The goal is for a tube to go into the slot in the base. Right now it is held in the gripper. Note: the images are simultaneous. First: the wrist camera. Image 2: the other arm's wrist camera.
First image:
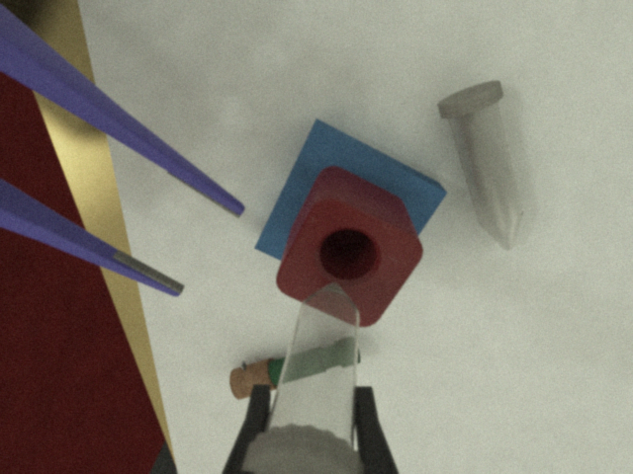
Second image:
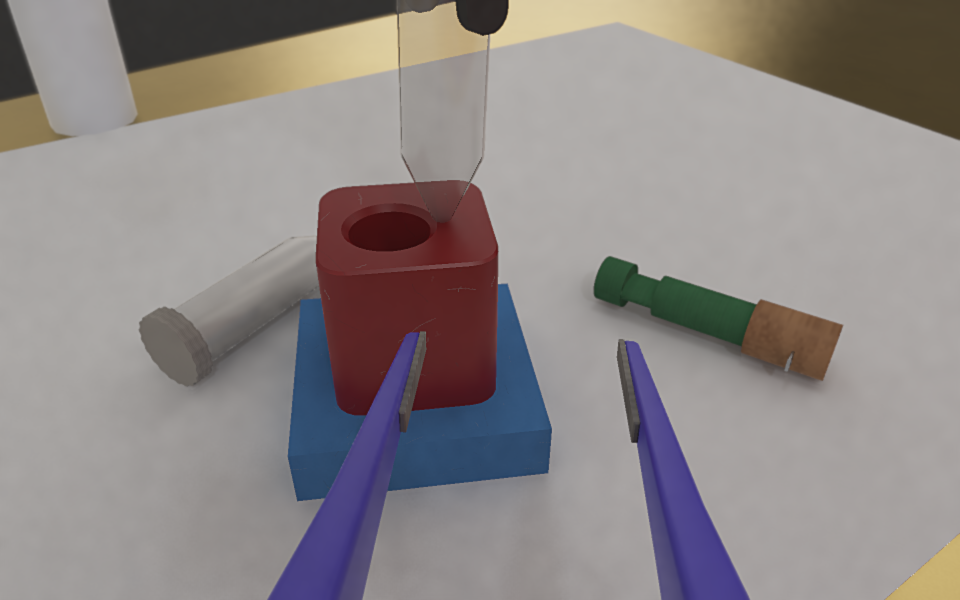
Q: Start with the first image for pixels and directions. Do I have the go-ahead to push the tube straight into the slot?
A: No. Tilt the tube's back end 4 degrees to the right, pivoting on its tip. Move the tube 5 mm to the right and 14 mm toward the viewer. Then guide it straight in.
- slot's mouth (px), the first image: (347, 257)
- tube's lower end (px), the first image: (333, 288)
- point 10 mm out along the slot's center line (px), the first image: (348, 269)
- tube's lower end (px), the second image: (441, 217)
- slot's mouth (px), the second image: (389, 226)
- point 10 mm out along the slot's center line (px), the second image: (386, 193)
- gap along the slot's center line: 1 mm
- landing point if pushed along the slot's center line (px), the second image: (442, 220)
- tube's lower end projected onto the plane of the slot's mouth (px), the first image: (333, 287)
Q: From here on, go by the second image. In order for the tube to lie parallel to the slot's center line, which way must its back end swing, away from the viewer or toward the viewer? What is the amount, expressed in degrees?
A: away, 3 degrees
